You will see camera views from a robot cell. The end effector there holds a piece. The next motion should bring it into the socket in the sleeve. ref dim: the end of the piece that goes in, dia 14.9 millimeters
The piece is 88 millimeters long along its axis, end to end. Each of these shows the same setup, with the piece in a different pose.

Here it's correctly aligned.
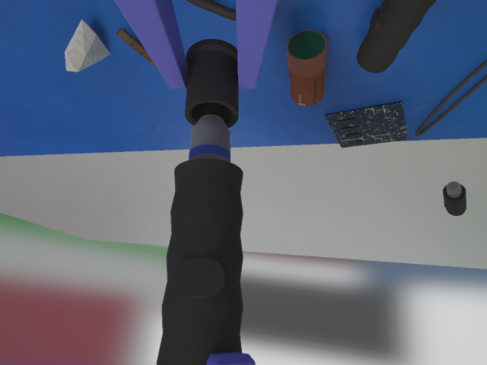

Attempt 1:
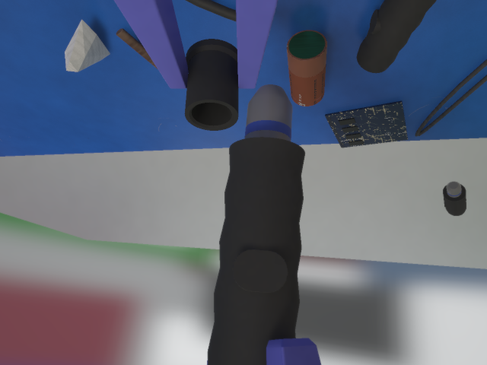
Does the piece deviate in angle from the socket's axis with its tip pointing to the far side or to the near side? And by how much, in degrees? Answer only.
near side, 7 deg
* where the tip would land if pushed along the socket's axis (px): (271, 90)
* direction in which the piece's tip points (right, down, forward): [0.09, -0.96, 0.28]

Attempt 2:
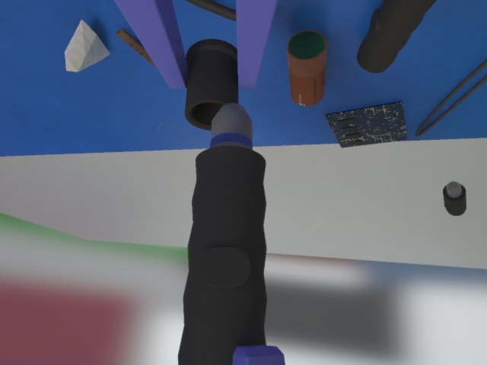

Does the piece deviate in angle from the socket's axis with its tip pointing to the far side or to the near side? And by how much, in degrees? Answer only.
0 deg
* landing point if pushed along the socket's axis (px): (232, 110)
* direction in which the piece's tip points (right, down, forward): [0.02, -0.92, 0.40]

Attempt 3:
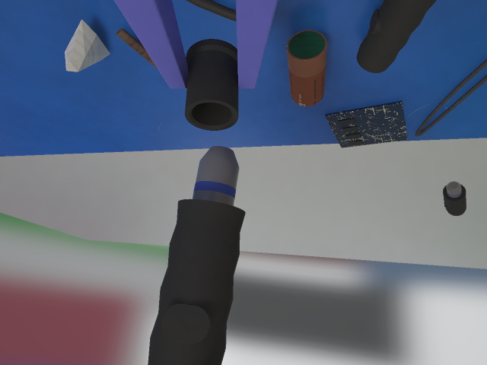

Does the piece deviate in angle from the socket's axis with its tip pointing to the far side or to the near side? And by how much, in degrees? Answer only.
near side, 8 deg
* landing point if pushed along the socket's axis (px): (222, 120)
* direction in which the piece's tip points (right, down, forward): [0.14, -0.95, 0.27]

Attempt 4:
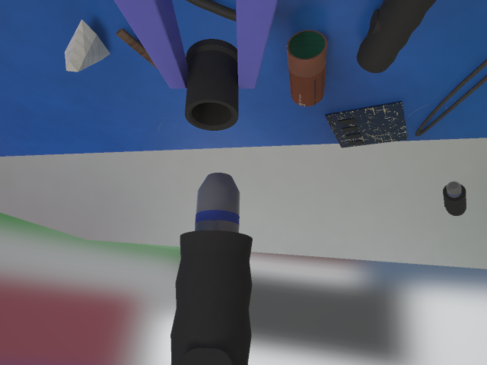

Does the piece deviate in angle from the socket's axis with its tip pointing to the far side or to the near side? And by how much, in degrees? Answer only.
near side, 2 deg
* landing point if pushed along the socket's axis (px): (221, 119)
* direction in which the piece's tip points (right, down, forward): [0.02, -0.93, 0.37]

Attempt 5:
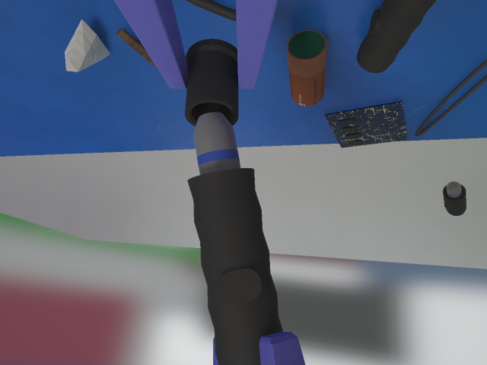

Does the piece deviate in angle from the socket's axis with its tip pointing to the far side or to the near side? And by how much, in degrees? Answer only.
near side, 16 deg
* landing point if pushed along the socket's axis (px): (211, 109)
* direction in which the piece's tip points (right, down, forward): [-0.18, -0.98, 0.10]

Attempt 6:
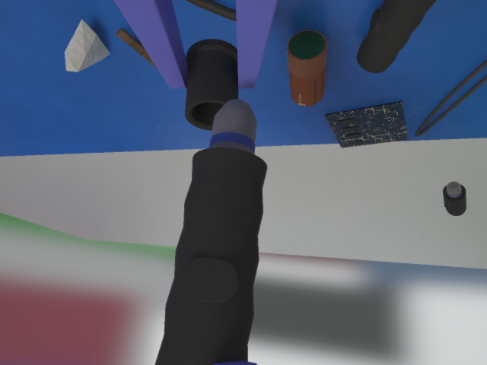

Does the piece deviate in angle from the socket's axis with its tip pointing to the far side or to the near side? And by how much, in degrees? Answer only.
near side, 3 deg
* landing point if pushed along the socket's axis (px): (237, 98)
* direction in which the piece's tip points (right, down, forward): [0.11, -0.93, 0.36]

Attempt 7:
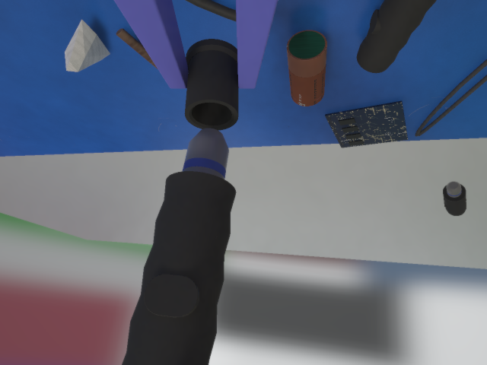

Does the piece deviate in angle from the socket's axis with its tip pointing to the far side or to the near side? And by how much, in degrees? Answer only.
far side, 3 deg
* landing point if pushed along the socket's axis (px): (212, 116)
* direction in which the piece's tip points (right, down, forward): [0.11, -0.89, 0.45]
